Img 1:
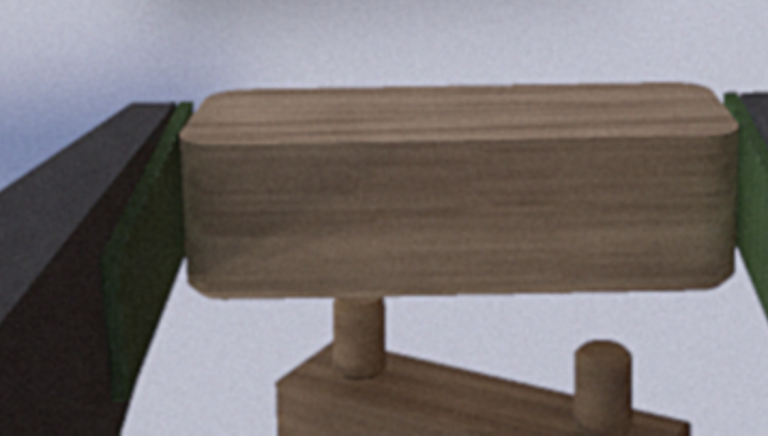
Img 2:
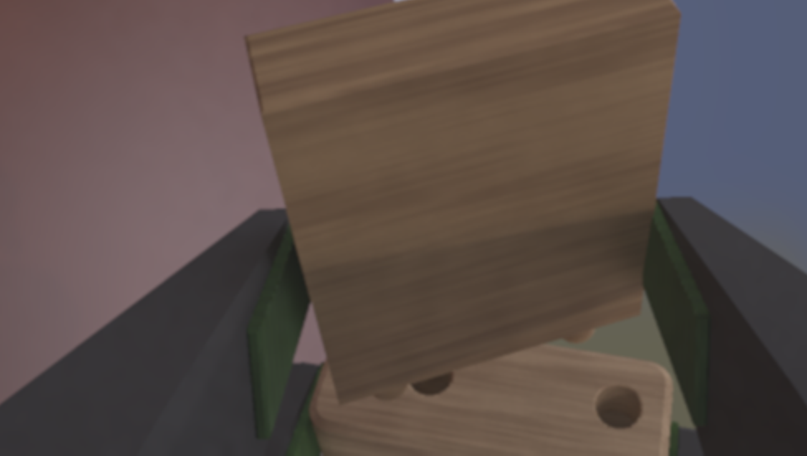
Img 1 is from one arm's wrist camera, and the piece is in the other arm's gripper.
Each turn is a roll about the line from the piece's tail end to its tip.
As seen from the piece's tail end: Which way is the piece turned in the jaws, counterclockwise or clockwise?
Counterclockwise
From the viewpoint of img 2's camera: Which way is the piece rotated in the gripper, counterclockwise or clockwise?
Counterclockwise
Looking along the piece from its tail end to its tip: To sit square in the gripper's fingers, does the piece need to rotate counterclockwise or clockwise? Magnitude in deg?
15.8° clockwise
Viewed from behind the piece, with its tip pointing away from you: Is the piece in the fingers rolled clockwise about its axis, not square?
No
